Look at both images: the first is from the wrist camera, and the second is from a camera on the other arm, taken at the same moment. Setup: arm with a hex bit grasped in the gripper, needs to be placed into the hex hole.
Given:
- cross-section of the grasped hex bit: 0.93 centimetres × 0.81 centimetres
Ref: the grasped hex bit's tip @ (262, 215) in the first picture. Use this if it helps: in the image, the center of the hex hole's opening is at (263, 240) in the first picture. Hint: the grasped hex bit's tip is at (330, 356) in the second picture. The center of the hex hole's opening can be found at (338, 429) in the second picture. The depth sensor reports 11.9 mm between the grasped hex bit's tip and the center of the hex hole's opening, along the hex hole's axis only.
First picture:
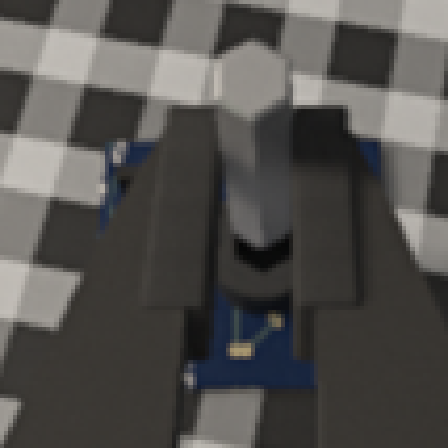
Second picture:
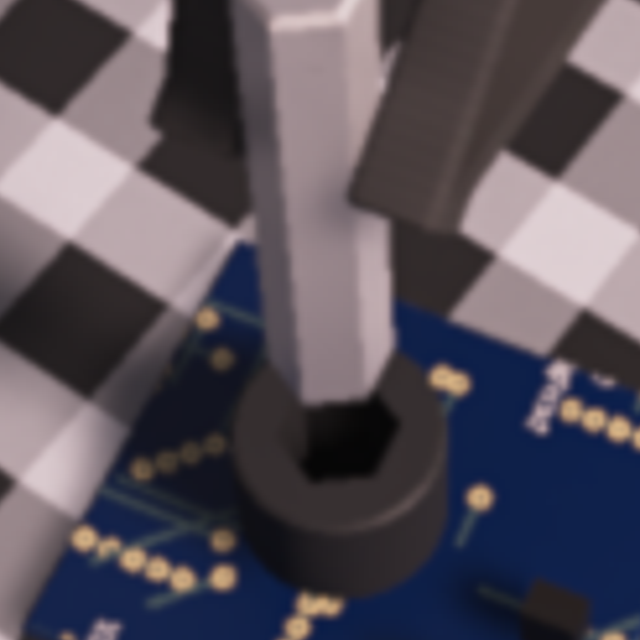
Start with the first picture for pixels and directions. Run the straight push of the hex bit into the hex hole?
Yes. It's lined up and straight, so slide it straight in.
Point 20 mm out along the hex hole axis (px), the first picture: (260, 200)
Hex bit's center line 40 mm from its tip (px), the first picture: (255, 112)
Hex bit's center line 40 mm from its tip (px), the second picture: (308, 57)
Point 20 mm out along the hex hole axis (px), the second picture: (328, 300)
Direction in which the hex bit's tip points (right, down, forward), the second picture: [0.01, 0.63, 0.77]
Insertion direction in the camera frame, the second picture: [0.00, 0.63, 0.77]
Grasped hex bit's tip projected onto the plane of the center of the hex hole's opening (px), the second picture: (336, 431)
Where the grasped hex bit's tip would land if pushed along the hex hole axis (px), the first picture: (263, 238)
